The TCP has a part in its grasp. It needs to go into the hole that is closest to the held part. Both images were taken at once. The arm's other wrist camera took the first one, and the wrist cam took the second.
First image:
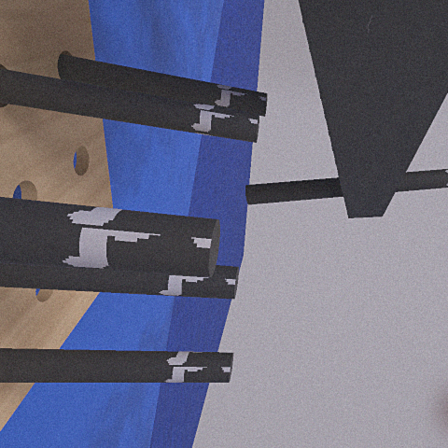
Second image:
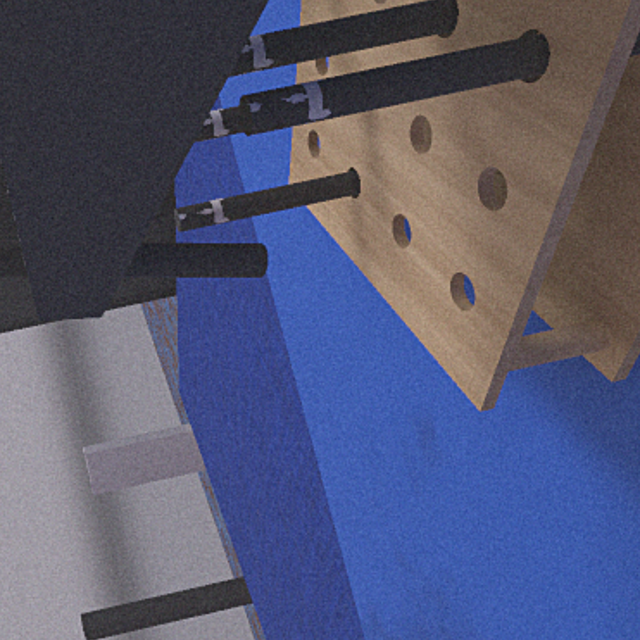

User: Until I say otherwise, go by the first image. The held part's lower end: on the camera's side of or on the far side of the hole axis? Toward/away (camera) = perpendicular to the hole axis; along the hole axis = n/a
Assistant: far side

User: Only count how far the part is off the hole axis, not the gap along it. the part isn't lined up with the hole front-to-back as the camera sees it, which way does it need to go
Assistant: forward, toward the camera

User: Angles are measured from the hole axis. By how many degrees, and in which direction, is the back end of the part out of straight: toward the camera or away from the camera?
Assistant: 7.0°, toward the camera

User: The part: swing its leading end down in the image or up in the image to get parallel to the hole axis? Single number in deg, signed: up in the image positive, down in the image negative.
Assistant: +12.2

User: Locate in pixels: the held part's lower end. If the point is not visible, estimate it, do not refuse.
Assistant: (247,194)

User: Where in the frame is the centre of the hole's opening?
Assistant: (81,161)

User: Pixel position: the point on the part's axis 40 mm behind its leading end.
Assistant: (411,181)

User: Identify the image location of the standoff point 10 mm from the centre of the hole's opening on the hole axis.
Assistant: (135,167)

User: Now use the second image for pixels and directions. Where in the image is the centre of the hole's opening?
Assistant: (492,189)

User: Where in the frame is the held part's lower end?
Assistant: (260,260)

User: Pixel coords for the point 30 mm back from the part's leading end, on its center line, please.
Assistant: (49,259)

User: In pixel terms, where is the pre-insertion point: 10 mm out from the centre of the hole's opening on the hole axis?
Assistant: (423,203)

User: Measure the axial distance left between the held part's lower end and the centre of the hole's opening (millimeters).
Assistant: 33.5 mm

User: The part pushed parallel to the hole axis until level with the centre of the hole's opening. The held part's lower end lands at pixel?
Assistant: (488,211)

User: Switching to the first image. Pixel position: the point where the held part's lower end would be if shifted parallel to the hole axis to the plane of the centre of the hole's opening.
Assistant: (85,175)

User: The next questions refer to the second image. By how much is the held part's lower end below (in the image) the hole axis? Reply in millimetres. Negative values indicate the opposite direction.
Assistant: +3.0
